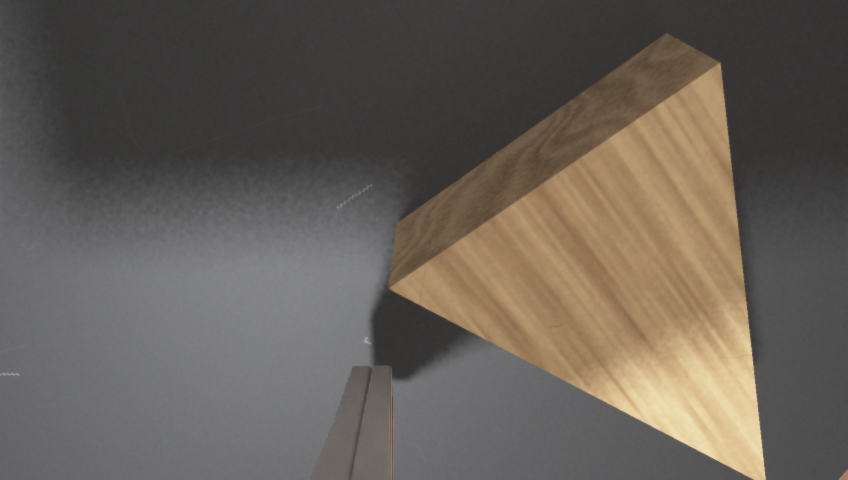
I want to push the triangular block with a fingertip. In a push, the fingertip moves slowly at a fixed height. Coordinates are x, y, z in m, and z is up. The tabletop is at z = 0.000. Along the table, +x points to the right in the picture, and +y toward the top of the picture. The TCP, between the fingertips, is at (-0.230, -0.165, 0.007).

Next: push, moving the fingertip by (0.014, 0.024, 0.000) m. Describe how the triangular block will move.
It slides, and turns clockwise by about 25° (seen from above).

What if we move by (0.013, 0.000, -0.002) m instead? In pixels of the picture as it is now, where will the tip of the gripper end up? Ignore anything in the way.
(466, 387)
